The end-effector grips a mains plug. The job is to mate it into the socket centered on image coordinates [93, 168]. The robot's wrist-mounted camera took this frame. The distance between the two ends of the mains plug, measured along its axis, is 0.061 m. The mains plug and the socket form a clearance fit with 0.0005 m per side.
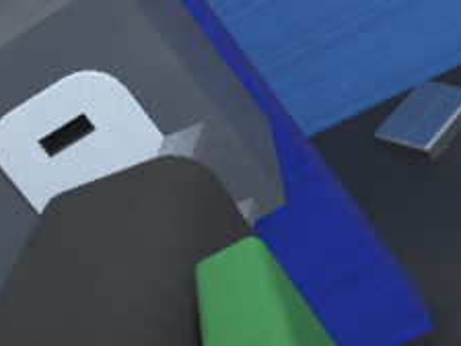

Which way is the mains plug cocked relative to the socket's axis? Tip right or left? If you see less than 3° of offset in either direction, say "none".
right

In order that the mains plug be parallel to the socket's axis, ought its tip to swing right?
no

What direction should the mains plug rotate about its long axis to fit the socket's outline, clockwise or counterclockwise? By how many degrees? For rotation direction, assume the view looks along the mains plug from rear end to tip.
3° counterclockwise
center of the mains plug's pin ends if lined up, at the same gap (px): (89, 209)

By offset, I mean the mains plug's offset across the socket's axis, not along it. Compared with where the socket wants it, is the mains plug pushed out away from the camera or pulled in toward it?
Pulled in

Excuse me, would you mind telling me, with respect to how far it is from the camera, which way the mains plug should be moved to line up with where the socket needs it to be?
Farther from the camera
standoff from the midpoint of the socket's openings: 10 mm

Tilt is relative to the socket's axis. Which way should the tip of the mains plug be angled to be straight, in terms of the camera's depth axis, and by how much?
Away from the camera, 6°
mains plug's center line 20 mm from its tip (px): (176, 275)
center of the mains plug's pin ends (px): (211, 170)
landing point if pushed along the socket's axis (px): (207, 130)
